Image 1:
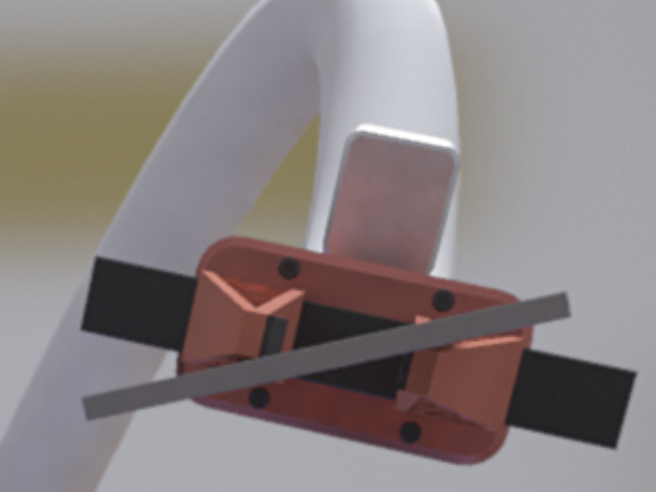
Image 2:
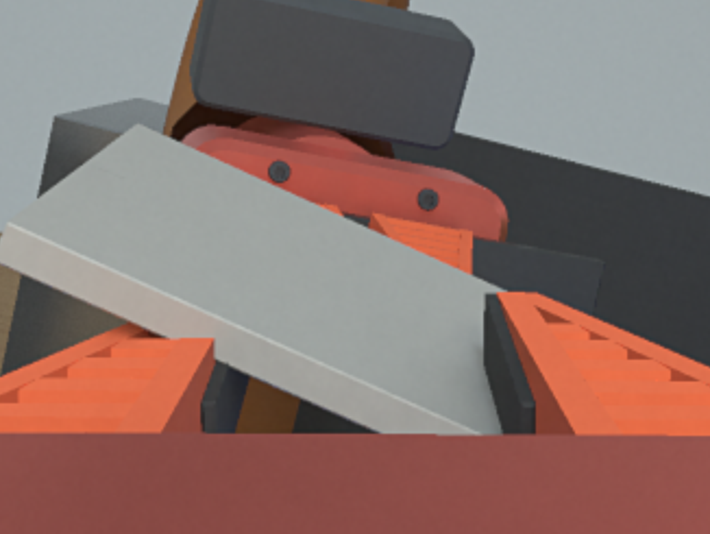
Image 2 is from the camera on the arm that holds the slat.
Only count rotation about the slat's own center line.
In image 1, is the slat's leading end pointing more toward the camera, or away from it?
toward

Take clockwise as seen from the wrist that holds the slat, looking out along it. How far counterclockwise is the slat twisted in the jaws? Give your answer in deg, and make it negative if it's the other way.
-25

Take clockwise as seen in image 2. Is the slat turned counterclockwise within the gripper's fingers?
no

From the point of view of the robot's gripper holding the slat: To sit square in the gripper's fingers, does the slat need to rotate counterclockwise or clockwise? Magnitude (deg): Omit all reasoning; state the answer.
25° counterclockwise

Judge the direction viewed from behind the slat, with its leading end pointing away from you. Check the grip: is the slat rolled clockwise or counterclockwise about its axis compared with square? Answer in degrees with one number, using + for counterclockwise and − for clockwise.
-25
